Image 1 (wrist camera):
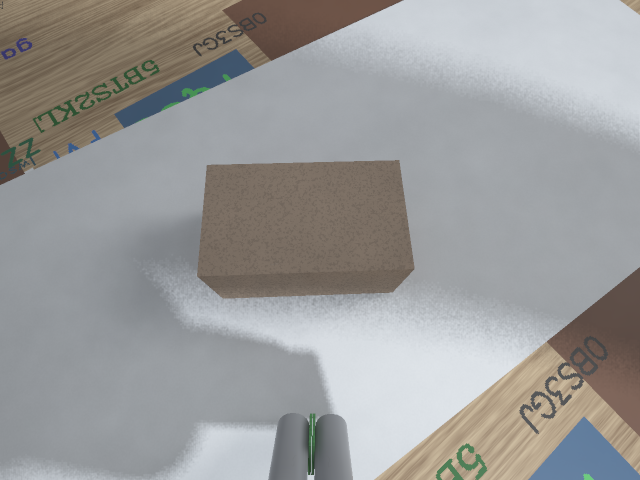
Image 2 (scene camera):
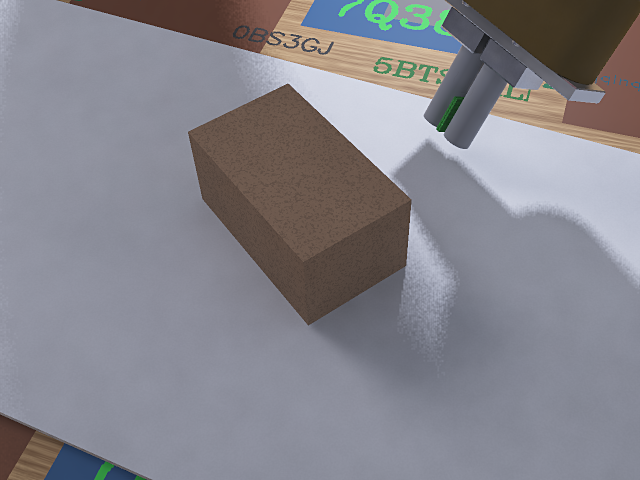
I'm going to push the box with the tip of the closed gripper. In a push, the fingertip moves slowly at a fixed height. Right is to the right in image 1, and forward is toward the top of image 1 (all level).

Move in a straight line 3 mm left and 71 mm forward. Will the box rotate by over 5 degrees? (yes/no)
no
